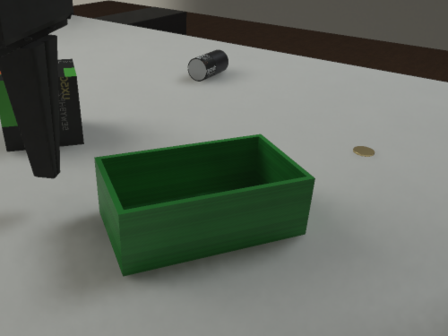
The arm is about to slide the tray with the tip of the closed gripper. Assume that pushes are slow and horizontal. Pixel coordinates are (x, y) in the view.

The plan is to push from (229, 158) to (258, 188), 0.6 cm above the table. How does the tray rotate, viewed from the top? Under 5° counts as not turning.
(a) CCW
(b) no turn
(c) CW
c
